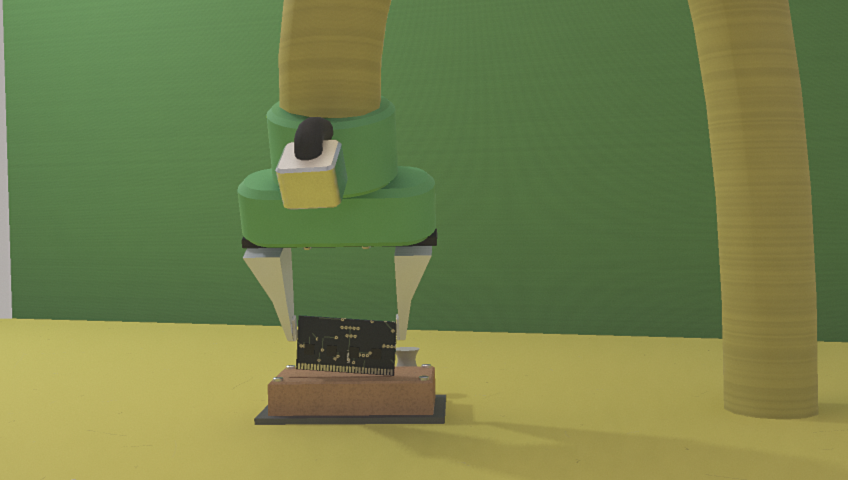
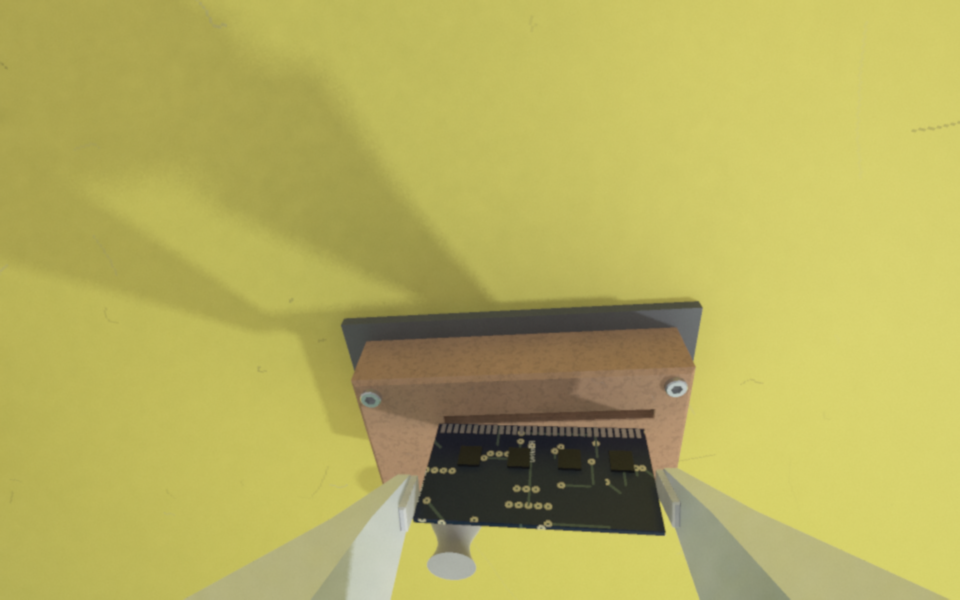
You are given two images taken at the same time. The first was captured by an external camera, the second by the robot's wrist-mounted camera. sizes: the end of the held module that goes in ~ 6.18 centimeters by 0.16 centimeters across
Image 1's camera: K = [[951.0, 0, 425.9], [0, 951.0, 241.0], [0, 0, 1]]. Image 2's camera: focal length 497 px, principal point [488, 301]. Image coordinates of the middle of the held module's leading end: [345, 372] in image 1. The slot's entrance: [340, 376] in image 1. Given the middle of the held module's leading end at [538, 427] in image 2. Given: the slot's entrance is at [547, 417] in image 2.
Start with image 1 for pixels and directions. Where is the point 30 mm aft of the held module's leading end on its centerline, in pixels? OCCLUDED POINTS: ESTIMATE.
[347, 325]
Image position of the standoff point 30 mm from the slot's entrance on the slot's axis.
[339, 329]
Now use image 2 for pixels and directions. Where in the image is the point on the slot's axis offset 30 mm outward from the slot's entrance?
[555, 504]
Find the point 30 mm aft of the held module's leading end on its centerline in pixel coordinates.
[535, 513]
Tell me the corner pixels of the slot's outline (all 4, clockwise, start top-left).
[443, 416], [654, 409], [653, 418], [445, 425]
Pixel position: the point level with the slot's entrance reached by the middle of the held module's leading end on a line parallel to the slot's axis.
[538, 421]
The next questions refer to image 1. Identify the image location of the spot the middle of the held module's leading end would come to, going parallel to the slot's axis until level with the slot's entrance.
[345, 376]
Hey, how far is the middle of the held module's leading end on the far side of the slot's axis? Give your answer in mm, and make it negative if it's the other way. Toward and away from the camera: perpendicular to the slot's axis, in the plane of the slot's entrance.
1
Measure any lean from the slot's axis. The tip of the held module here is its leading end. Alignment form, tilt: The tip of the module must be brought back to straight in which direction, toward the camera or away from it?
The tip must be brought back 3° toward the camera.
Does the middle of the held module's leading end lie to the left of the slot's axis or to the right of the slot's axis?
right
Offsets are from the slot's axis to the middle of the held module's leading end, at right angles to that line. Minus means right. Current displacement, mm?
-3 mm
